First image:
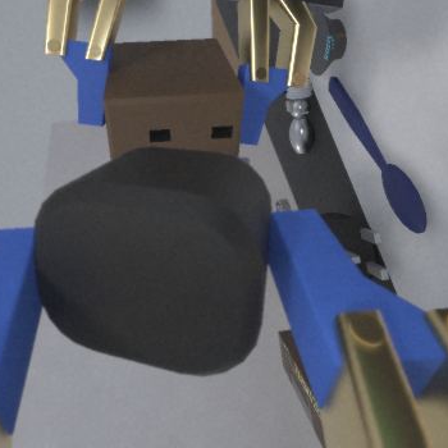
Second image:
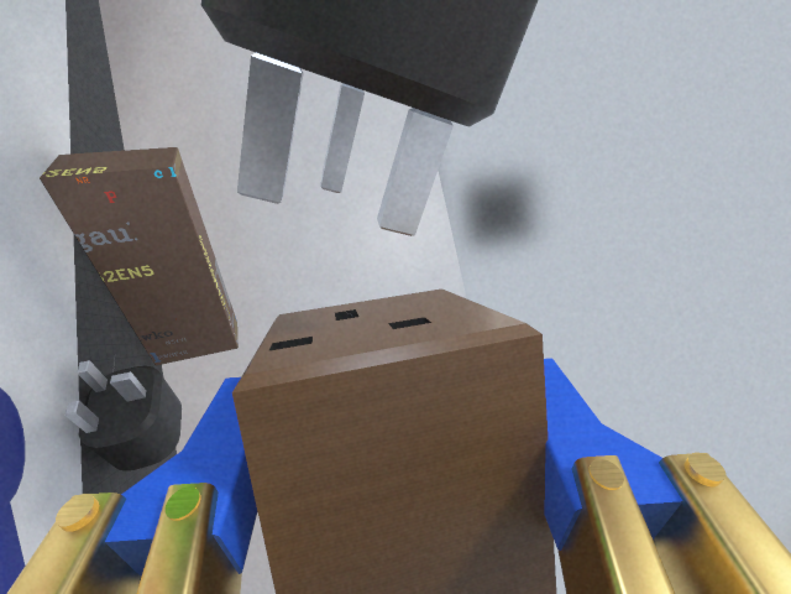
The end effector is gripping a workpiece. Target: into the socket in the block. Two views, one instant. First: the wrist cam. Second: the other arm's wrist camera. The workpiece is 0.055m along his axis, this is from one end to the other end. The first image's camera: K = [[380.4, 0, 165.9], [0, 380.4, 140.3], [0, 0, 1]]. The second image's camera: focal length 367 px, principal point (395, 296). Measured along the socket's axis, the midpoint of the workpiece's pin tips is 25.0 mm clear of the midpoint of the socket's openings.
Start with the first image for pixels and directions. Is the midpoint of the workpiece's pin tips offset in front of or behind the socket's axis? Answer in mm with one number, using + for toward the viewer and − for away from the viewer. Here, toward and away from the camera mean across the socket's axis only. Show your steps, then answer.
The first image: tip at (200, 190), socket at (190, 156)
The second image: tip at (330, 197), socket at (348, 321)
Let g be the gap along the axis, d the offset away from the first image's camera, and s the offset to the right in the first image
s ≈ 0.9 mm
In the first image it looks 10.7 mm out along the axis: 0.59 g + 0.81 d = 10.7
In the second image it looks 23.2 mm out along the axis: 0.97 g + 0.22 d - 0.05 s = 23.2
Solving: g = 25.1 mm, d = -5.1 mm
So: 5.1
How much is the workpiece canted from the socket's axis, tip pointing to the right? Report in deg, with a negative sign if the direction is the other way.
16
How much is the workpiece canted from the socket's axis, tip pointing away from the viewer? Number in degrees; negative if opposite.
26
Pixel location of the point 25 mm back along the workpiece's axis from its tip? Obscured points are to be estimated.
(178, 221)
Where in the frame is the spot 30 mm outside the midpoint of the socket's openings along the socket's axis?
(202, 213)
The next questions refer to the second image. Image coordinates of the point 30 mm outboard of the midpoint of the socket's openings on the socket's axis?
(326, 174)
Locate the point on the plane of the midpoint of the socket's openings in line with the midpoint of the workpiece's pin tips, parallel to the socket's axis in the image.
(350, 327)
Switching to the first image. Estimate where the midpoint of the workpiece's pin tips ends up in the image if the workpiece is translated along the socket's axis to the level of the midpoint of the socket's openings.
(191, 144)
